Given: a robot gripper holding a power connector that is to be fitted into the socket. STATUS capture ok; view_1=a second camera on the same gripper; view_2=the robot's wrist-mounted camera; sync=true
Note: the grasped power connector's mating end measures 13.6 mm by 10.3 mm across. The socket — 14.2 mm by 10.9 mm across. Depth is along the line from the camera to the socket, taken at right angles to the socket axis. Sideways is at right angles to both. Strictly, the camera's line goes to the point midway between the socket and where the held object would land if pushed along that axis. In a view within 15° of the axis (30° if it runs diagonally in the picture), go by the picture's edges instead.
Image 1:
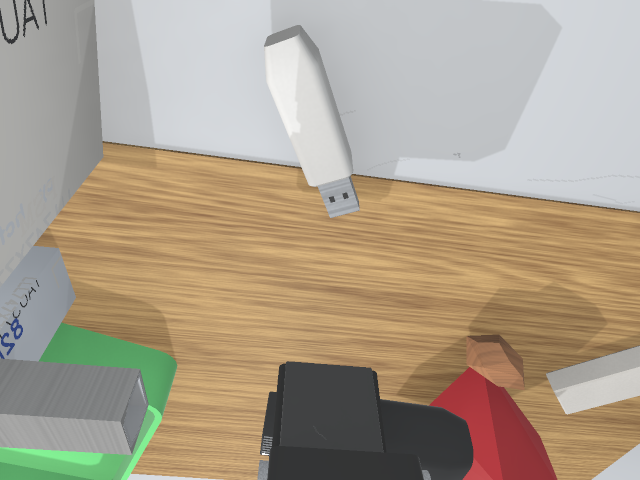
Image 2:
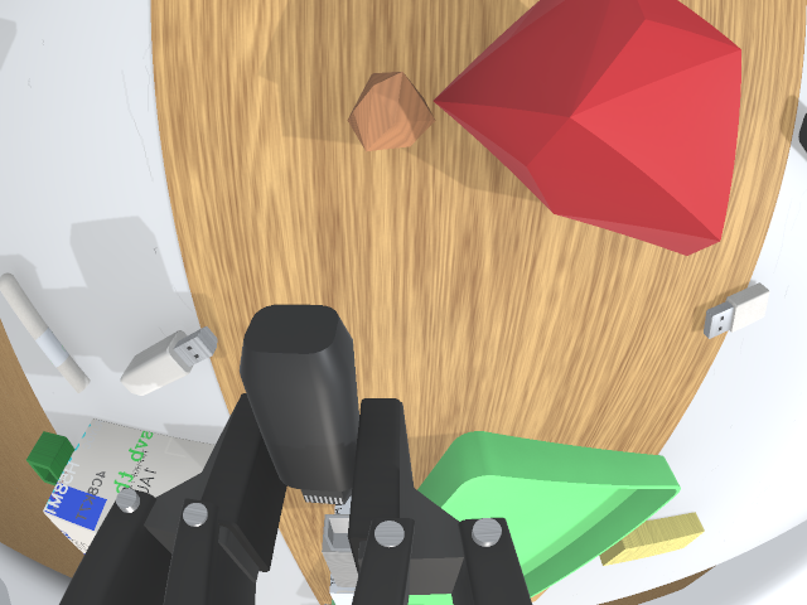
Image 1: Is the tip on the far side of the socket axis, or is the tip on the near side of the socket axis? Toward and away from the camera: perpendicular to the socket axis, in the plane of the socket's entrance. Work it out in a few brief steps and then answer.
Image 1: tip at [264, 424], socket at [136, 412]
Image 2: tip at [327, 485], socket at [350, 533]
Let g be the gap along the axis, d the offset away from image 1's camera, and s the offset downward in image 1
s ≈ 1.0 mm
In image 1 it looks 30.4 mm out along the axis: 0.96 g + 0.27 d = 30.4
In image 2 it looks -2.9 mm across the axis (right is positive): 0.97 d + 0.23 s = -2.9
Solving: g = 32.6 mm, d = -3.2 mm
So: near side
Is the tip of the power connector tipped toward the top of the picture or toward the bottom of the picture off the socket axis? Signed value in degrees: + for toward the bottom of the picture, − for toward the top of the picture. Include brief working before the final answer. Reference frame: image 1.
Tip at [264, 424]
50 mm back along its center line: [459, 450]
If it were straight, that would be at [457, 437]
The difference has a component of 12.8 px toward the bottom of the picture
At about 4.3 px/mm, that's 12.8 / 4.3 = 3.0 mm
Its tail end leans asin(3.0 / 50) = 3° that way, so its tip points toward the top of the picture
So: -3
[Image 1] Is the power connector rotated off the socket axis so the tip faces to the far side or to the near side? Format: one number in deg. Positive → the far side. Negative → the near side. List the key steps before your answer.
Tip at [264, 424]
50 mm back along its center line: [459, 450]
If it were straight, that would be at [457, 437]
The difference has a component of 0.8 px to the near side
At about 1.57 px/mm, that's 0.8 / 1.57 = 0.5 mm
Its tail end leans asin(0.5 / 50) = 1° that way, so its tip points to the far side
So: 1
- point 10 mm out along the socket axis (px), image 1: [176, 414]
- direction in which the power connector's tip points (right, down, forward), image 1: [-0.99, -0.15, -0.04]
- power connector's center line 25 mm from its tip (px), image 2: [312, 425]
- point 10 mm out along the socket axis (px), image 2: [346, 518]
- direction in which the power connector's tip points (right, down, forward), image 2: [-0.02, 0.82, 0.58]
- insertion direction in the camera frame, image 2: [0.00, 0.85, 0.53]
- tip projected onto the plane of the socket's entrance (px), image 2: [342, 539]
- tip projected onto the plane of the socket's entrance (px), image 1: [131, 416]
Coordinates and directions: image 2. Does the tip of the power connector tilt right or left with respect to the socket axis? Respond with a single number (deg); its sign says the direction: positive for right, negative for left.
0
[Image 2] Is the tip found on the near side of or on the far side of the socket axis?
near side
